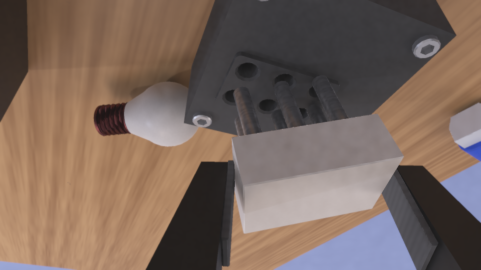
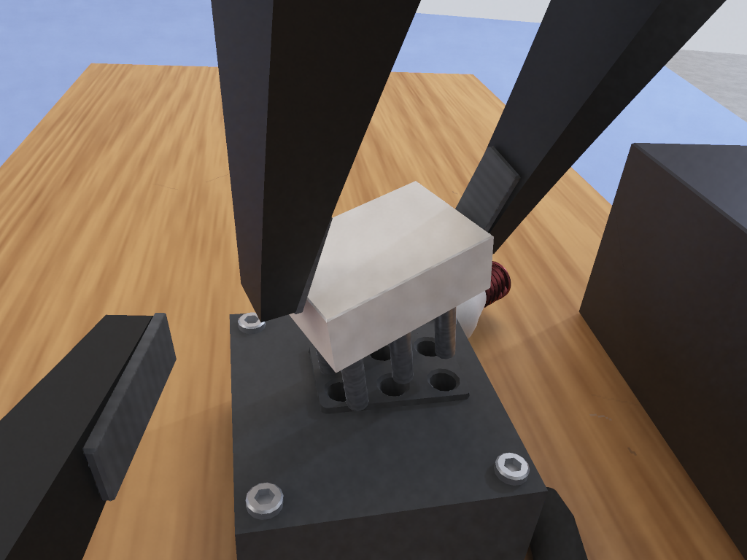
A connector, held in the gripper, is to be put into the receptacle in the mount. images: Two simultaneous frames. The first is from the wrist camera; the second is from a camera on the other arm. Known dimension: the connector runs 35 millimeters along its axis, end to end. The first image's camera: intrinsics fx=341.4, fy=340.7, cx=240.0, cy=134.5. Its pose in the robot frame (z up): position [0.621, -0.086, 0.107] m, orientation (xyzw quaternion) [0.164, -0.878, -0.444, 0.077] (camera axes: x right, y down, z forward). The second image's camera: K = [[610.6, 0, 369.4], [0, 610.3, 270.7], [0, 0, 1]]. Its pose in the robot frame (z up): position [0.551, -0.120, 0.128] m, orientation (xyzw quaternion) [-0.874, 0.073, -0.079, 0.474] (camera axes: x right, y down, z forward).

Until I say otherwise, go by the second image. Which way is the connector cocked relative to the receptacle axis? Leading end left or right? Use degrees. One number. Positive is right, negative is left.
7.5

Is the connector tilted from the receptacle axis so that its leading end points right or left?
Right

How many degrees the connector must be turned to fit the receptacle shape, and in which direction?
21.3° clockwise

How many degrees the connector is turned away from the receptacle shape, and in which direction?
21.3° counterclockwise

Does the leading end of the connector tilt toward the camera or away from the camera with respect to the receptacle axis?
Away

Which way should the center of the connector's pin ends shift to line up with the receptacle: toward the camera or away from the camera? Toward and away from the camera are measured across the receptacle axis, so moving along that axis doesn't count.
Away
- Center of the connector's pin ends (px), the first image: [279, 101]
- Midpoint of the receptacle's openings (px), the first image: [275, 95]
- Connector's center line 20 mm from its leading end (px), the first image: [298, 152]
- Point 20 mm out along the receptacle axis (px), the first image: [279, 147]
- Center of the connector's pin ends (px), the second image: [387, 359]
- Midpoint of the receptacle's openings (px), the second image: [387, 366]
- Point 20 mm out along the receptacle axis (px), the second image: [394, 297]
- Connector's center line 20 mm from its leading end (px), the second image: [382, 296]
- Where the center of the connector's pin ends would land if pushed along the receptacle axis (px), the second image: [386, 370]
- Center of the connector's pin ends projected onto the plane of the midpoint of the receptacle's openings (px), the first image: [278, 93]

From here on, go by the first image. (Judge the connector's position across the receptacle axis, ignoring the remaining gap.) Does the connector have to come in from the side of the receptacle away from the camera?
No

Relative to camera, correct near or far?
Far

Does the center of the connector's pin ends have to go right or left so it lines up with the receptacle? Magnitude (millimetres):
1 mm left

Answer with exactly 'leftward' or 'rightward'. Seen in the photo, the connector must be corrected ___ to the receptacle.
leftward
